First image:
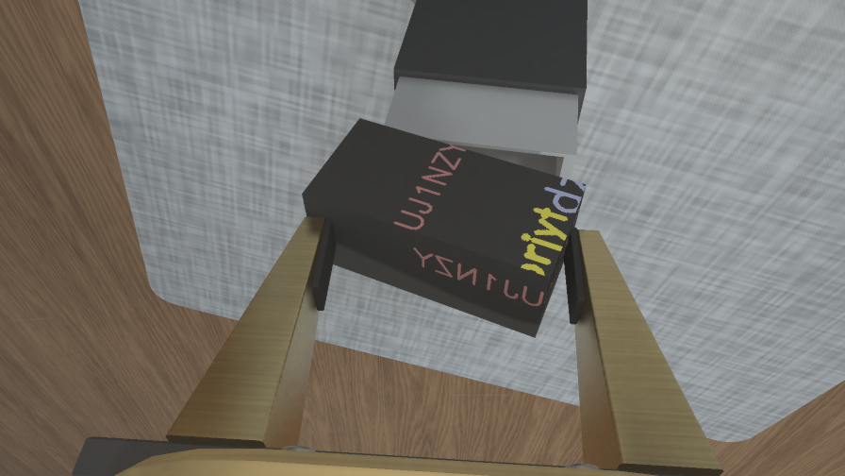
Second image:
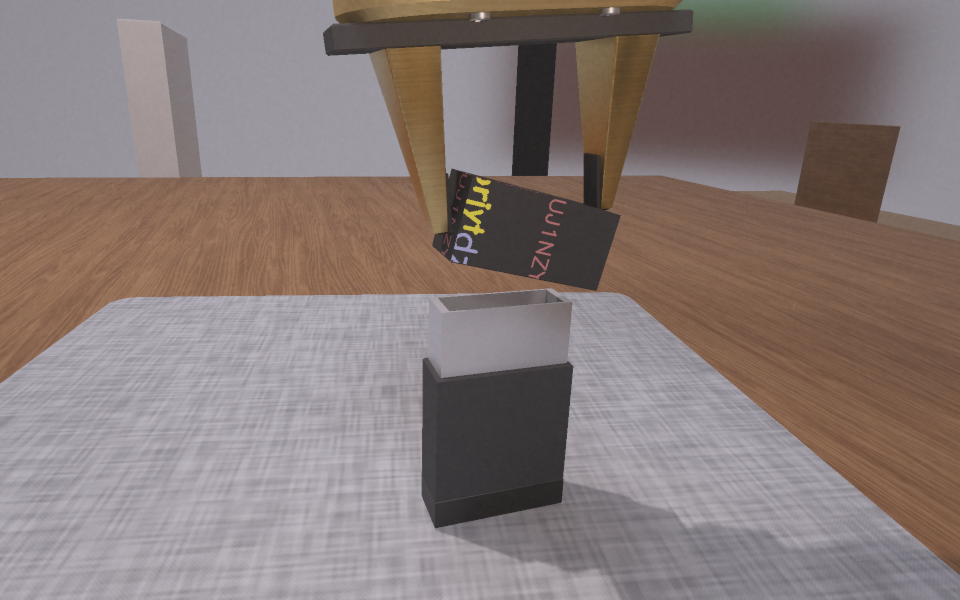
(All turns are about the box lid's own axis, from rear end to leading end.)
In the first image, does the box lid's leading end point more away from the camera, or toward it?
away
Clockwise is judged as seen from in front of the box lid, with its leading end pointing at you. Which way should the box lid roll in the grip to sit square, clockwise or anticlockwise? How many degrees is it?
anticlockwise, 0.1°
